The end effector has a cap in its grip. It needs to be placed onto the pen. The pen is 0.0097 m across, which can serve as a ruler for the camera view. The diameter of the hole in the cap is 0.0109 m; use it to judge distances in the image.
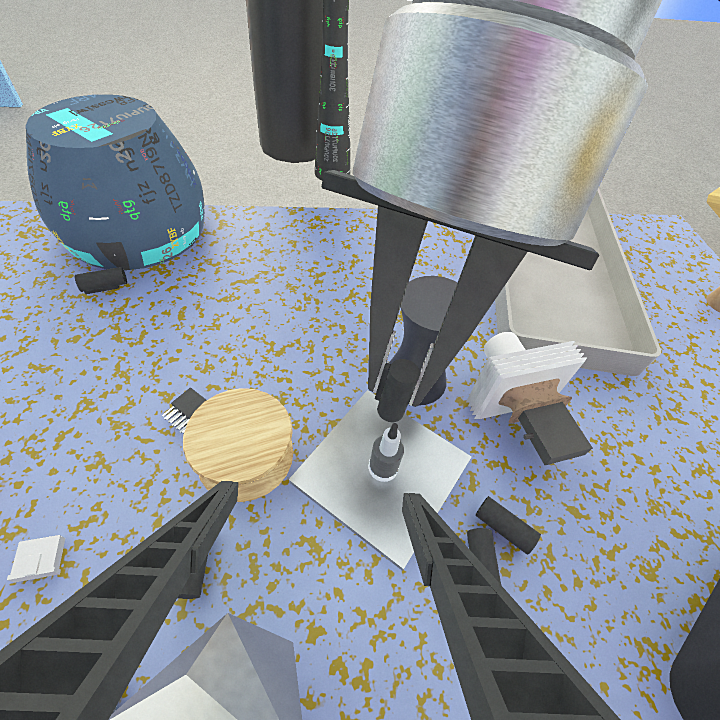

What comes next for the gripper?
Swing the cap's rear end 3° to the left and 3° toward the viewer, pivoting on its lower end. Move the cap 3.8 mm to the right and 2.1 mm toward the viewer. Then slide it straight on.
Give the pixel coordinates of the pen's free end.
(394, 425)
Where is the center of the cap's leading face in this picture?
(390, 410)
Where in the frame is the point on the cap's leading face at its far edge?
(393, 400)
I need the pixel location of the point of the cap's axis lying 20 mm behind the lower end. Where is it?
(399, 386)
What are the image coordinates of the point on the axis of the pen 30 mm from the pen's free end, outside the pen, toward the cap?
(404, 391)
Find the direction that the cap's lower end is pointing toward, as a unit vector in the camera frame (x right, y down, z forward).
[-0.14, 0.63, 0.77]
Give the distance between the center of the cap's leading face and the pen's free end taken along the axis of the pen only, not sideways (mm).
8.6 mm
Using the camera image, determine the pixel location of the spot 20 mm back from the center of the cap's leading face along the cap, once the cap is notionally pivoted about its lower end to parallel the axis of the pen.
(396, 387)
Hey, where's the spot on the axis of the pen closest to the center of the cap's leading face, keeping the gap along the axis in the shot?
(397, 416)
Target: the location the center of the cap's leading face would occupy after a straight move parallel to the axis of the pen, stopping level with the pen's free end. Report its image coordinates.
(388, 419)
